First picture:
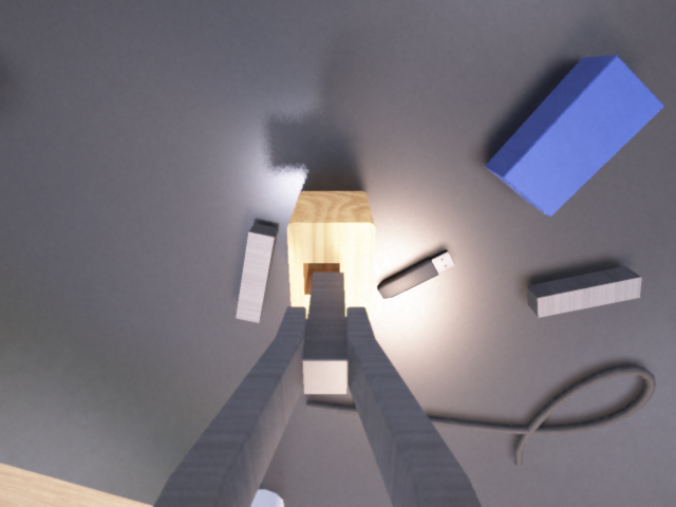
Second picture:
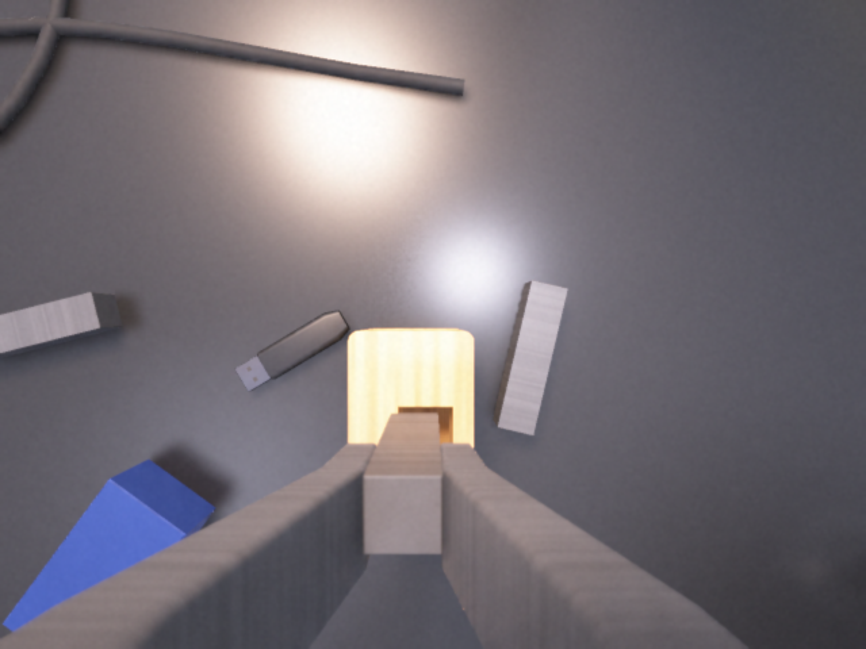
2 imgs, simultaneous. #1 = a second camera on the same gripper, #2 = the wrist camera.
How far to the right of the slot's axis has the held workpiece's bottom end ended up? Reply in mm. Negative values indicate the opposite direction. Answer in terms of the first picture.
+3.7
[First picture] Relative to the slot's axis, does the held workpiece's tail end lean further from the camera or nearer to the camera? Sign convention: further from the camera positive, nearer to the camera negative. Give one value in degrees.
0
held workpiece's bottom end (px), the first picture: [328, 285]
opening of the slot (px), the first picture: [321, 279]
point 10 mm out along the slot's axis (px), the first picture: [321, 289]
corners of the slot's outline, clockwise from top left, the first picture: [302, 263], [340, 263], [340, 295], [304, 295]
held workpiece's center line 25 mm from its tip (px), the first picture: [327, 313]
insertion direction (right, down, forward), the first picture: [0.01, -0.42, 0.91]
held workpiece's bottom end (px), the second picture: [414, 436]
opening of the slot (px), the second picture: [425, 433]
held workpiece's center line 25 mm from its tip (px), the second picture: [411, 458]
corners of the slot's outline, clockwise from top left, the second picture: [397, 406], [453, 406], [453, 461], [397, 461]
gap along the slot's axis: 5.3 mm
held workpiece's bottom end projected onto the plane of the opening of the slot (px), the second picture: [414, 432]
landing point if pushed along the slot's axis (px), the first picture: [329, 280]
